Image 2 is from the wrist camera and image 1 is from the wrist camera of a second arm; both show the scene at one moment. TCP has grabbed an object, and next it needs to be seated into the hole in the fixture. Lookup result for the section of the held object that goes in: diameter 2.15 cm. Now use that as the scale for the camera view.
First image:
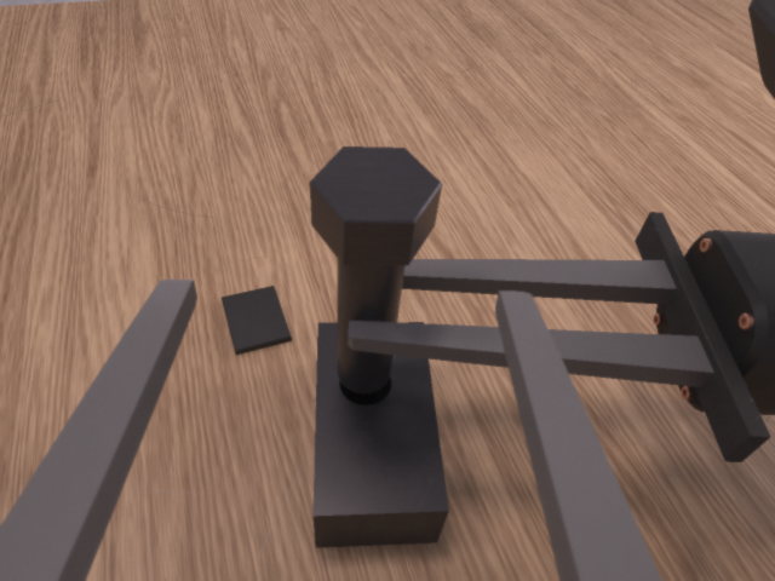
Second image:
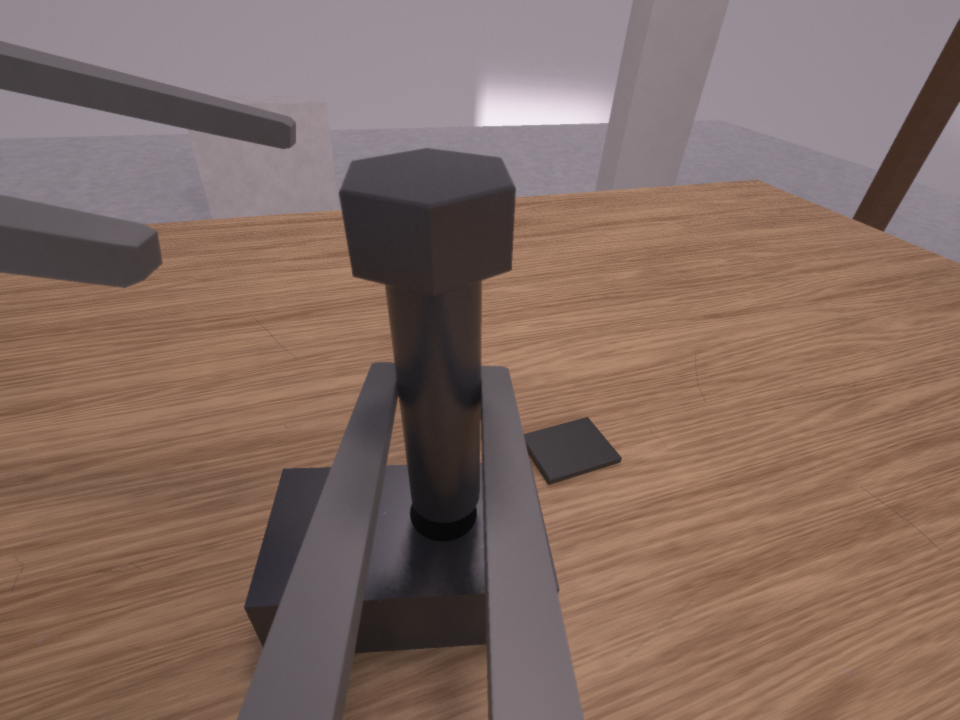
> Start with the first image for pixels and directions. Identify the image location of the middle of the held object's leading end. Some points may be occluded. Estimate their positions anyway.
(363,371)
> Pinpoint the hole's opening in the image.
(365,382)
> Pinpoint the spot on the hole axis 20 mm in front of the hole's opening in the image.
(367,353)
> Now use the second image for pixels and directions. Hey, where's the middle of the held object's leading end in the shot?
(445,495)
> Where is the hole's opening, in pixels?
(443,511)
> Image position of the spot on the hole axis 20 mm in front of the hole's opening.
(444,470)
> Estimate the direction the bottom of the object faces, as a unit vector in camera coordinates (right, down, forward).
[0.00, 0.79, 0.62]
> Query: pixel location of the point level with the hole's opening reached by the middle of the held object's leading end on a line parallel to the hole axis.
(445,509)
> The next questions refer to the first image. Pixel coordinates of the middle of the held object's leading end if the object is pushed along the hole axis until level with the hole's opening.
(363,381)
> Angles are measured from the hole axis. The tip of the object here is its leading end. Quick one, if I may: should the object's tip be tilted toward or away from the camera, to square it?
Toward
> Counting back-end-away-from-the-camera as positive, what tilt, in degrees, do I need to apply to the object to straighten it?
3 degrees
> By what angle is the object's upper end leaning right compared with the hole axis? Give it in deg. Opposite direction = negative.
0
